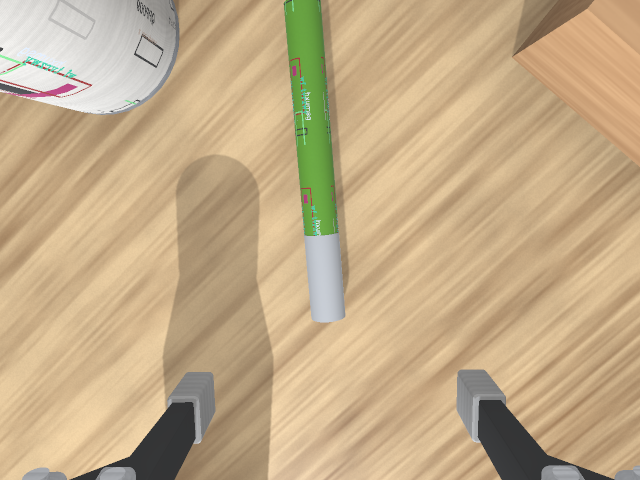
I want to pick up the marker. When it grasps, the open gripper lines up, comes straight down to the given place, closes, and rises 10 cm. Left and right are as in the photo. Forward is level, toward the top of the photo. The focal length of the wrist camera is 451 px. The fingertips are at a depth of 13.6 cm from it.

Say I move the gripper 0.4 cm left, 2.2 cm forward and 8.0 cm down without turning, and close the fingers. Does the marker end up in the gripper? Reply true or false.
true

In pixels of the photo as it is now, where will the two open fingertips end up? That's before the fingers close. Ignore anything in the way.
[248, 266] and [403, 264]

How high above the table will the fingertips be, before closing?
0.6 cm
